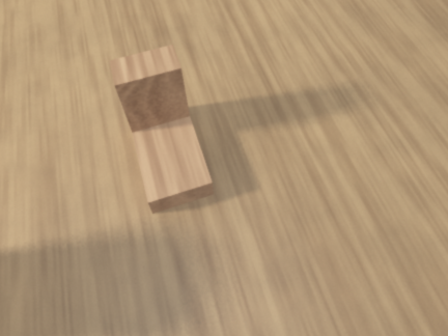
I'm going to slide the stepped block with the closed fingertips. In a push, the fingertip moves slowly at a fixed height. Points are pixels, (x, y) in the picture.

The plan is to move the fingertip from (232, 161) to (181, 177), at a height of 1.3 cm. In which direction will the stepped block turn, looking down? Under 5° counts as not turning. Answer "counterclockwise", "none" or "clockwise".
clockwise
